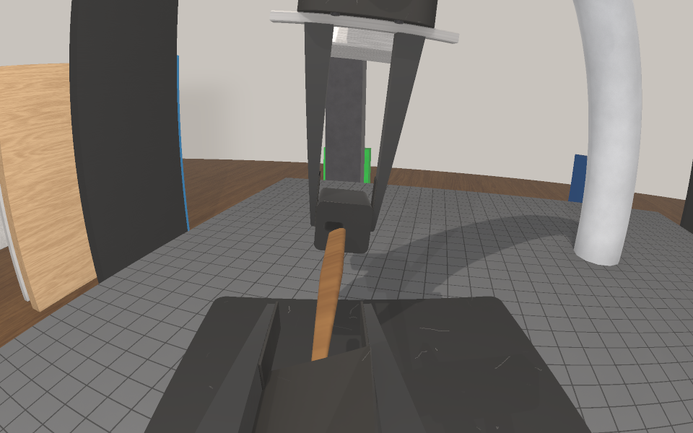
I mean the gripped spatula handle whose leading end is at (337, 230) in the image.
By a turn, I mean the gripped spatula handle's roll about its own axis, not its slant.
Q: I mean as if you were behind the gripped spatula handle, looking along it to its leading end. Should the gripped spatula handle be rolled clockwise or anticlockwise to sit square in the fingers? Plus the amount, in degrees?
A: clockwise, 20 degrees
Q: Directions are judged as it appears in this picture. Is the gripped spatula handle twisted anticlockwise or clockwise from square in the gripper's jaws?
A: anticlockwise
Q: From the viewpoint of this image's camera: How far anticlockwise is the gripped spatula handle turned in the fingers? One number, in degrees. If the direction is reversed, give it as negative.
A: 20
